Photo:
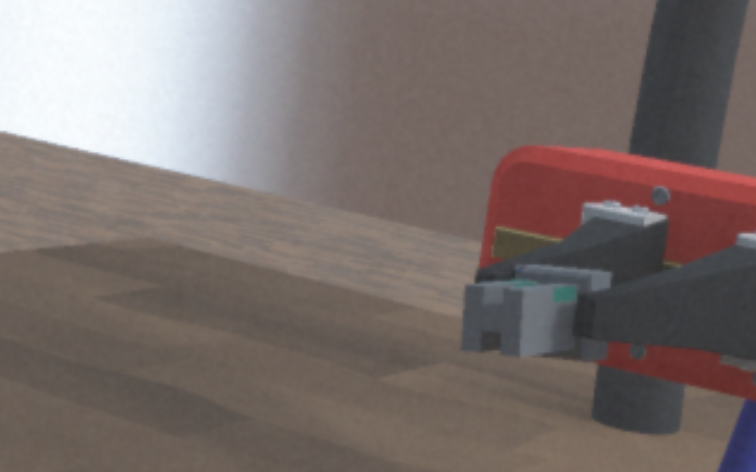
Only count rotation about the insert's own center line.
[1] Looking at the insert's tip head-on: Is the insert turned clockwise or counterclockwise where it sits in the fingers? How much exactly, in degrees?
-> 6 degrees counterclockwise
